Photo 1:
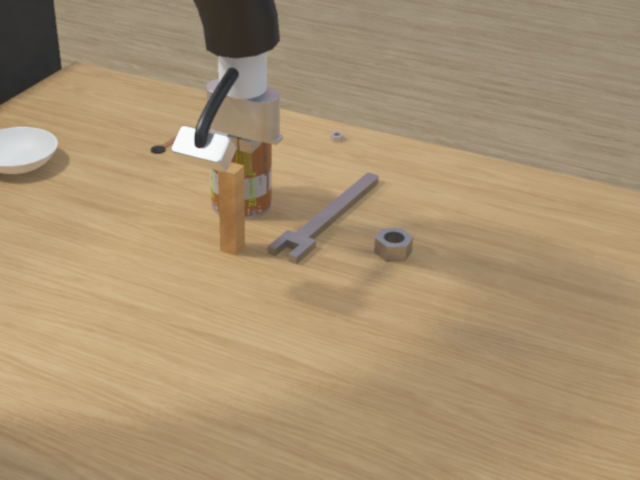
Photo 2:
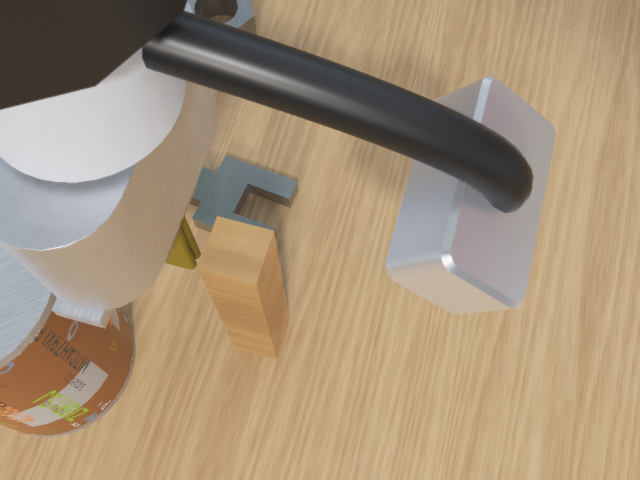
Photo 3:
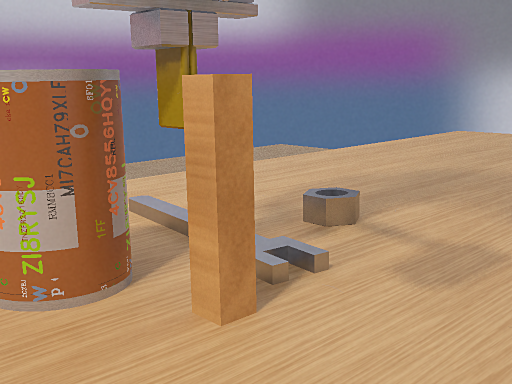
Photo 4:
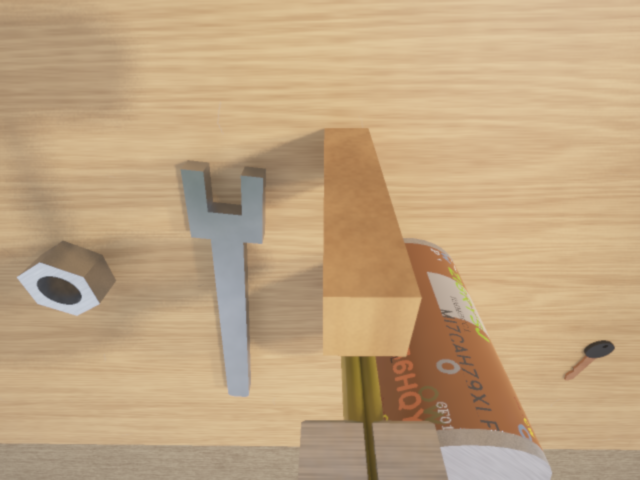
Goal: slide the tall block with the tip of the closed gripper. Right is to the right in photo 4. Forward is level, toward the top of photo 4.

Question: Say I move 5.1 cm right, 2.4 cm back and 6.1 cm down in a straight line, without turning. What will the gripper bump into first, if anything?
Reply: The can
